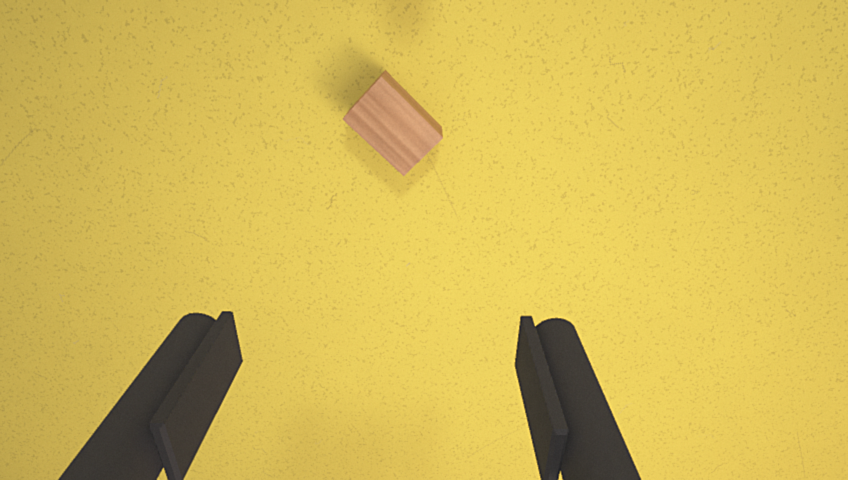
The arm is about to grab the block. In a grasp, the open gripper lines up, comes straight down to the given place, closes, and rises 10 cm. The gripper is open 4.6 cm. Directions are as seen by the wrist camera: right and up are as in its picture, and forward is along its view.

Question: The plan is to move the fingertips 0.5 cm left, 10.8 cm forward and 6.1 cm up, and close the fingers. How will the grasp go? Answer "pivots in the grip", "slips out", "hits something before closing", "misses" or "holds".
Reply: holds

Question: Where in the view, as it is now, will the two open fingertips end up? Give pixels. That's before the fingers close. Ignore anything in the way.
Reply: [331, 122] and [450, 124]

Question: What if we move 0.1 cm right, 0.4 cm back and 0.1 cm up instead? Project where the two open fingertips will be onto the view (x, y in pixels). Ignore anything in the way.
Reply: [239, 336] and [531, 340]
